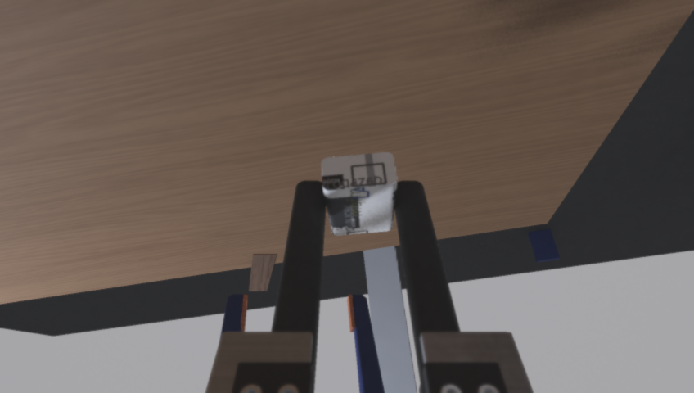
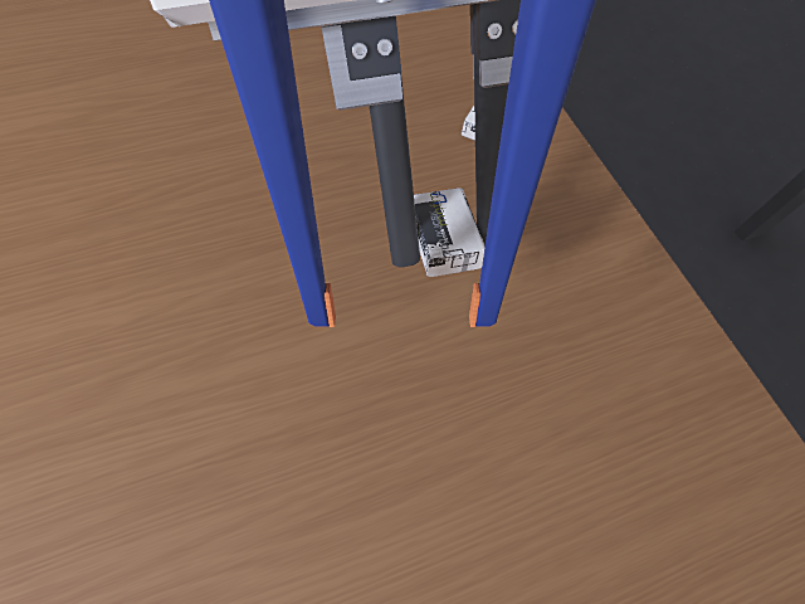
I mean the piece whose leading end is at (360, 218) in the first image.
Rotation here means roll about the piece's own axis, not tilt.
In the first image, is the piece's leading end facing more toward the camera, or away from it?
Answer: away

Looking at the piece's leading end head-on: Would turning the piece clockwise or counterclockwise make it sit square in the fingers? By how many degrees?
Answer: 4 degrees counterclockwise

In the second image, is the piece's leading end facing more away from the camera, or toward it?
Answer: toward
